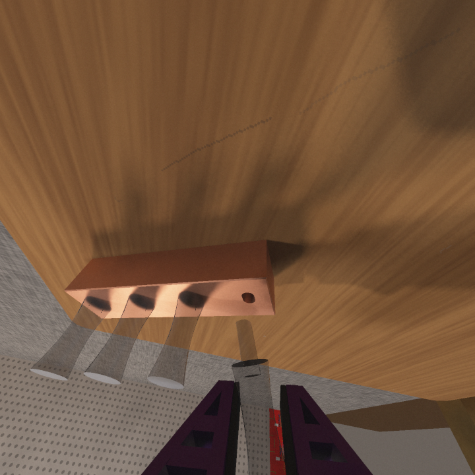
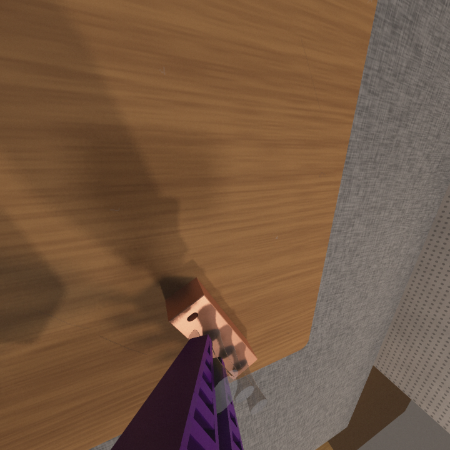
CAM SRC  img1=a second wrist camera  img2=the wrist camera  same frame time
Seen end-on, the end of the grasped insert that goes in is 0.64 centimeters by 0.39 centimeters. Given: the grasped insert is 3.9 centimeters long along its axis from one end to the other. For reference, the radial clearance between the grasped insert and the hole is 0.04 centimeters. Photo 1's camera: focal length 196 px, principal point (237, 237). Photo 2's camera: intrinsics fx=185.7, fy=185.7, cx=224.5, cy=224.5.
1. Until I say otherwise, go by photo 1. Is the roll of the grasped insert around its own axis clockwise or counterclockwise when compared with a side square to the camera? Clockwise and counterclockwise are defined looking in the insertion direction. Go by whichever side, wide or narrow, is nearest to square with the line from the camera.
Counterclockwise
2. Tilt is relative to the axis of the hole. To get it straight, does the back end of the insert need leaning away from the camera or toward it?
Toward the camera
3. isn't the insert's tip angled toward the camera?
yes
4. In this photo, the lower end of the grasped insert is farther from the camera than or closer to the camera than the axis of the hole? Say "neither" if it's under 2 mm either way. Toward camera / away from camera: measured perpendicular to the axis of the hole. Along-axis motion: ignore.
Closer
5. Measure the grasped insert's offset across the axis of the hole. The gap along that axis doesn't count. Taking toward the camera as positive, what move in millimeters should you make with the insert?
-2.7 mm
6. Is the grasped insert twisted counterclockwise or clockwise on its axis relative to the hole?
Counterclockwise
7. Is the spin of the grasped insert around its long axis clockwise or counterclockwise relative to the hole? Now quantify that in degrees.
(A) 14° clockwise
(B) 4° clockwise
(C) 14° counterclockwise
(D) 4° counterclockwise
C
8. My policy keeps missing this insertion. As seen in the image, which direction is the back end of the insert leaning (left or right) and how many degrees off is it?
Right, 15 degrees
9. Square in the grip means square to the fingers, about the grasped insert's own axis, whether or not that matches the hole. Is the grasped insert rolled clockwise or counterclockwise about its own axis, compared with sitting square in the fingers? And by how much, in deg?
Counterclockwise, 22°
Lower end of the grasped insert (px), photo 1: (243, 322)
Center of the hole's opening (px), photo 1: (248, 298)
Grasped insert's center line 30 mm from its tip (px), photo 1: (265, 459)
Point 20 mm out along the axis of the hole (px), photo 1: (244, 358)
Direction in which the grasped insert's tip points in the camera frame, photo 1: [-0.15, -0.76, 0.63]
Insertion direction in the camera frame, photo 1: [0.10, -0.66, 0.75]
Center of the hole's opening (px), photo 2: (192, 317)
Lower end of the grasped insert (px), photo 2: (193, 335)
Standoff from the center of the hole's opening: 10.6 mm
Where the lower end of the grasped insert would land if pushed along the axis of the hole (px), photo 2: (188, 320)
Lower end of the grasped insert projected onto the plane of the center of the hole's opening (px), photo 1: (245, 293)
